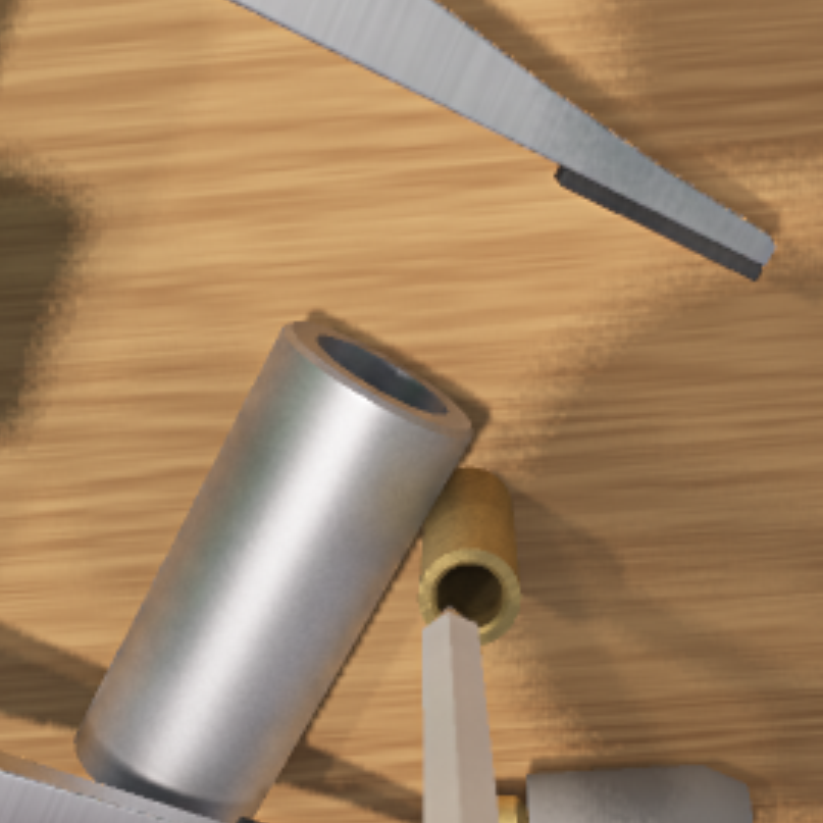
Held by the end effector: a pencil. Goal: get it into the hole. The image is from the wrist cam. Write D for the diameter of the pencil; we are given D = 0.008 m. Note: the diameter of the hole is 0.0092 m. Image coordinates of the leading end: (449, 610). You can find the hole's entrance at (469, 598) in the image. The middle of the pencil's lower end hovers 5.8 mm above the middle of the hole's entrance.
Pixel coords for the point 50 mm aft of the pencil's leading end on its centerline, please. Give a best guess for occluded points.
(457, 751)

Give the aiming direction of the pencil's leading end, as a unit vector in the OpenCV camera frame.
[0.00, -0.40, 0.92]

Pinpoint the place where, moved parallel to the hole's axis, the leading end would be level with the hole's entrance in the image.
(450, 596)

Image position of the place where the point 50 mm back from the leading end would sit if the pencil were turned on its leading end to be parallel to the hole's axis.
(445, 764)

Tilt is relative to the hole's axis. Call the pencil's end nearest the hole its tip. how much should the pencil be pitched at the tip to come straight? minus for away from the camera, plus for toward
+1.8°

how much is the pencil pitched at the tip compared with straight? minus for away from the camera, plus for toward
-1.8°

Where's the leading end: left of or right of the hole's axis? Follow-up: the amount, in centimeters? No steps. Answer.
left, 0.26 cm

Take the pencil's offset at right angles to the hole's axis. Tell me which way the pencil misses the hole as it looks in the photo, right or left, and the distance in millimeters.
Left, 2.6 millimeters

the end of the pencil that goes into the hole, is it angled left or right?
left

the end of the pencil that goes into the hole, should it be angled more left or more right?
right
